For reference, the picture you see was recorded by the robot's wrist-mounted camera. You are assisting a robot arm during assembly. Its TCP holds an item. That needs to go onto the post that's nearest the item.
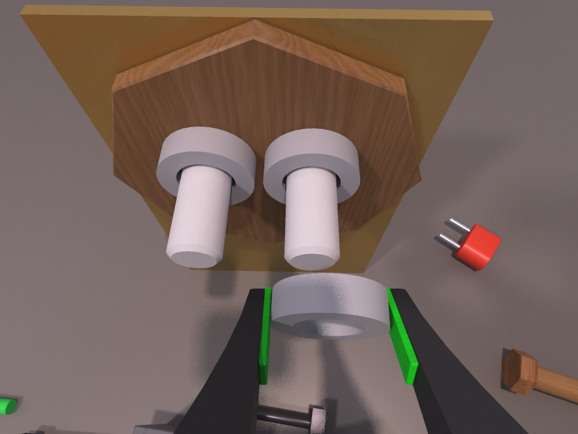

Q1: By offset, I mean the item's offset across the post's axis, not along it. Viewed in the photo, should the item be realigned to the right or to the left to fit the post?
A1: Left

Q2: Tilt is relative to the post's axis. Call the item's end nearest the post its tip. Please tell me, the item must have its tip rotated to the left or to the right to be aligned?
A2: To the left.

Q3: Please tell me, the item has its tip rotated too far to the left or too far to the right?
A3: Too far to the right.
